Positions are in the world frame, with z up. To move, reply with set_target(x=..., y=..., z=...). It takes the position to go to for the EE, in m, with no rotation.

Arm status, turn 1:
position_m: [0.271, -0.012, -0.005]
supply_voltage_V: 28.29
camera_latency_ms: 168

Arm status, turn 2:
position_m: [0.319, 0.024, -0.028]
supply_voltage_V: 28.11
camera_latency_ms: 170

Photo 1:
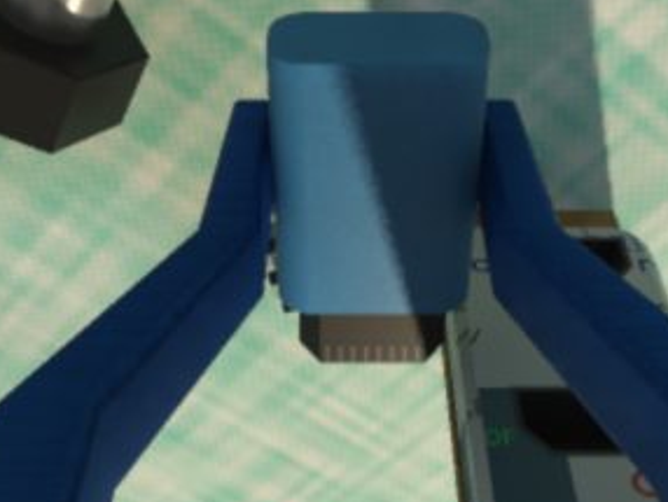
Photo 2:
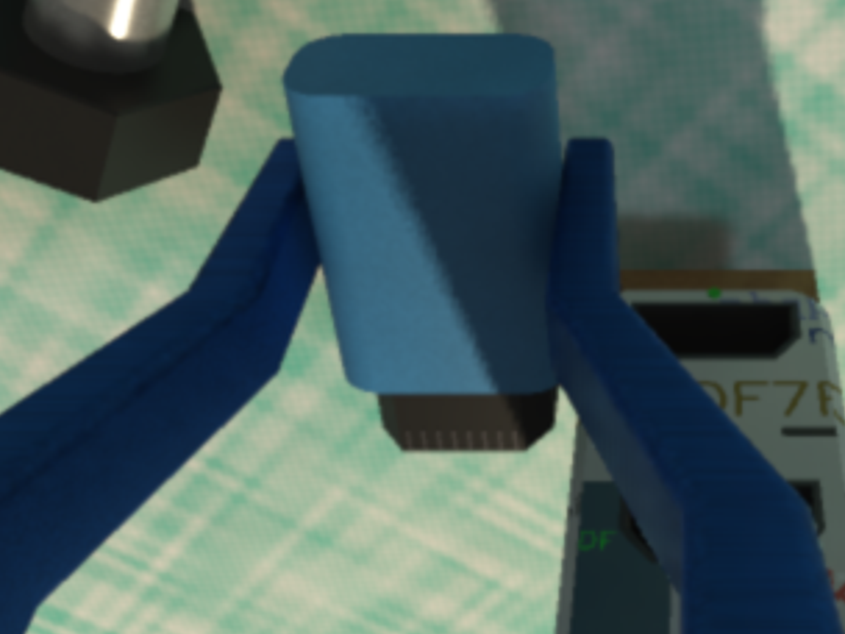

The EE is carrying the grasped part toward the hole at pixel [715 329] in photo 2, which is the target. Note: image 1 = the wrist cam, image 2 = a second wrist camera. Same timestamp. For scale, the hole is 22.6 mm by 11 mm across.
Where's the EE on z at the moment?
-0.028 m

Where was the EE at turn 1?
[0.271, -0.012, -0.005]

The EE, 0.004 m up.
set_target(x=0.319, y=0.024, z=-0.024)

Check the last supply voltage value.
28.11 V
